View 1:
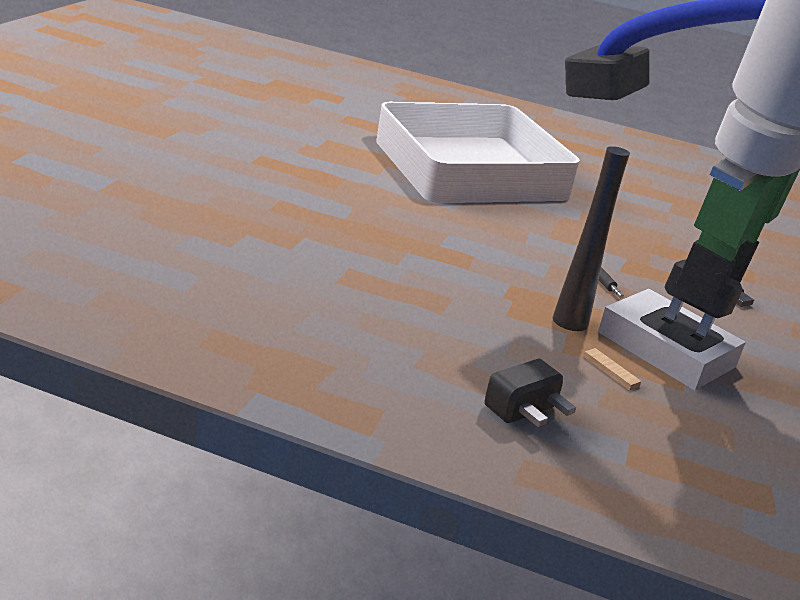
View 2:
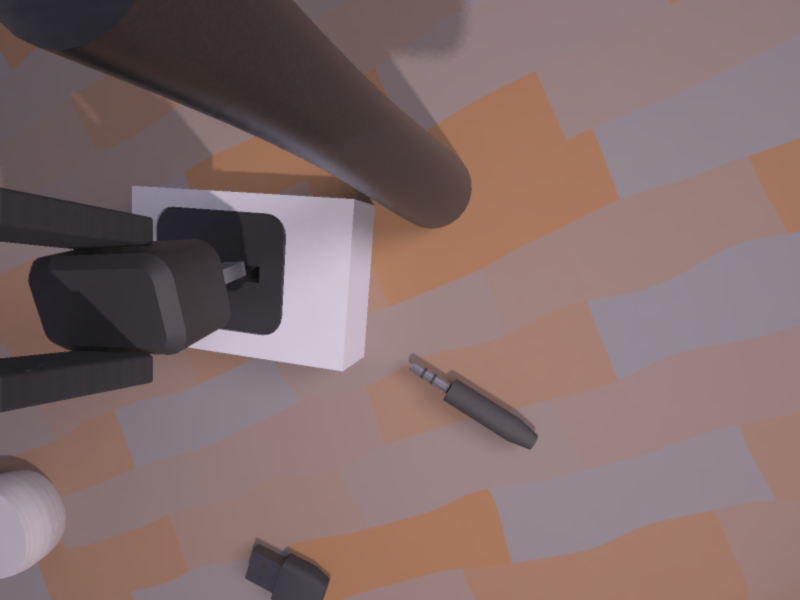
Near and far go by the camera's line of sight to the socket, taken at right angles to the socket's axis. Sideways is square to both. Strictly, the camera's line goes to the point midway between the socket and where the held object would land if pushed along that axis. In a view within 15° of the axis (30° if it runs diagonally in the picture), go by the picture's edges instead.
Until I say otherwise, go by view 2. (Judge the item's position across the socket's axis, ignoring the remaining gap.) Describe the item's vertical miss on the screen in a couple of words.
Too far up
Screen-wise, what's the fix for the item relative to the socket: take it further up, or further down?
Take it further down on the screen.
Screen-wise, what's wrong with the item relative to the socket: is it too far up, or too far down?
It's too far up on the screen.
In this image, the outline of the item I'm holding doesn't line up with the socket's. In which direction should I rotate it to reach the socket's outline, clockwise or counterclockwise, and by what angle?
Clockwise, 7°.
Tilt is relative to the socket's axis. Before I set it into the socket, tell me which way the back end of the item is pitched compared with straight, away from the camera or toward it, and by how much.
Away from the camera by 2°
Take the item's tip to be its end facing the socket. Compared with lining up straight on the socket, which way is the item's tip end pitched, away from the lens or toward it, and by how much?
Toward the lens, 2°
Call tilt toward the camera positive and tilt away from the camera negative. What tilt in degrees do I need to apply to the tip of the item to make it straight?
-2°
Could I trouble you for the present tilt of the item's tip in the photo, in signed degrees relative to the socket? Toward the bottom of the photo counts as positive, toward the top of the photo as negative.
-12°
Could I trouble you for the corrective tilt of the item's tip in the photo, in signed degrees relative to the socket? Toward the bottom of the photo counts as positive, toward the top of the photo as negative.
+12°
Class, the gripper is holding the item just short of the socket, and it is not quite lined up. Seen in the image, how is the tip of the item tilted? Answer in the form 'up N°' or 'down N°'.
up 12°
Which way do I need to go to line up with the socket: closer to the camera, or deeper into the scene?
Closer to the camera.
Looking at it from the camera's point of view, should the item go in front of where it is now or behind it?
front
